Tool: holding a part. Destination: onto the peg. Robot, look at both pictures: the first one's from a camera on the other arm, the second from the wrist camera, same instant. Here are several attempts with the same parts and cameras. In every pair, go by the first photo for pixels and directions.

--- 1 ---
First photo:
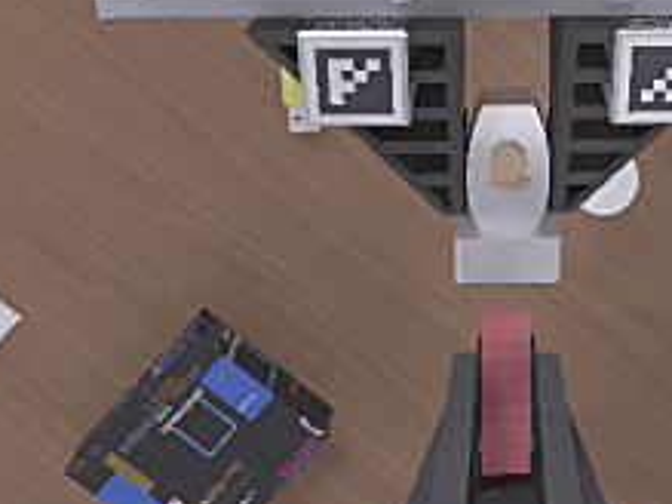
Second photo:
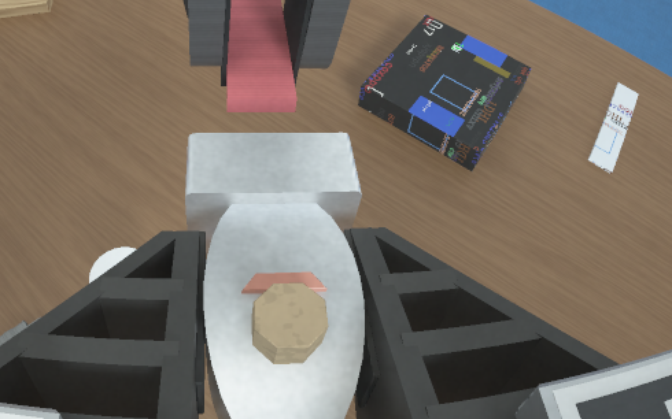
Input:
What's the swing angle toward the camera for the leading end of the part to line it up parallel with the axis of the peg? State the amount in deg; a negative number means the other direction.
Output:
0
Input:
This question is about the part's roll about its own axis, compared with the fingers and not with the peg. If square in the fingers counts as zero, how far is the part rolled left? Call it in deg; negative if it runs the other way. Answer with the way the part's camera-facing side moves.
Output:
0
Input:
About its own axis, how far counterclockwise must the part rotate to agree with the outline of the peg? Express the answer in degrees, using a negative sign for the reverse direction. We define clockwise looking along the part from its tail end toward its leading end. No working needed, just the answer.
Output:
0
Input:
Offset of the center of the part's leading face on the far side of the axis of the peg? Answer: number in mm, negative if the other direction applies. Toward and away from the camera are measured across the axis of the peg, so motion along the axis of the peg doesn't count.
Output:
0

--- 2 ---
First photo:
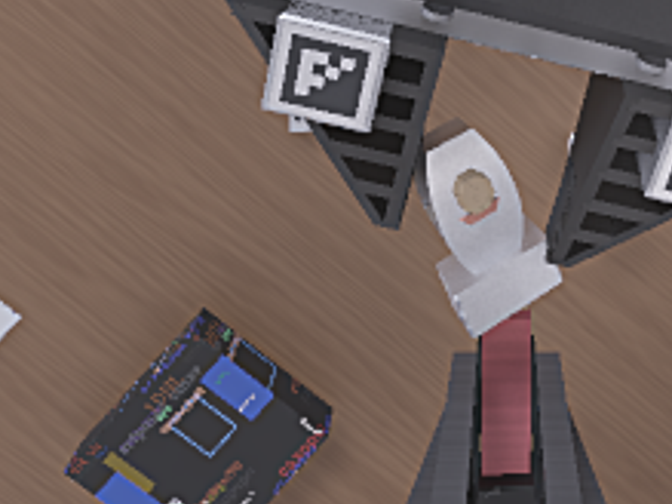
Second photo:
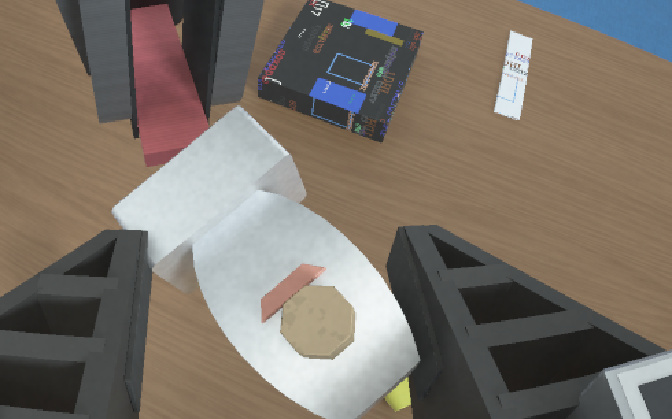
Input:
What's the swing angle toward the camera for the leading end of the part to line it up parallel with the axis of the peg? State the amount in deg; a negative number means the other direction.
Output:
-1
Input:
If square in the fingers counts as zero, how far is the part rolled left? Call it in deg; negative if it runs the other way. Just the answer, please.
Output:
-21
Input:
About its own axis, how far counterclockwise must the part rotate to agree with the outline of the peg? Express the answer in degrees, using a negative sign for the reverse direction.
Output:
-22
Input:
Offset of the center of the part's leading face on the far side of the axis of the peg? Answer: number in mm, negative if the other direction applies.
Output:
-4
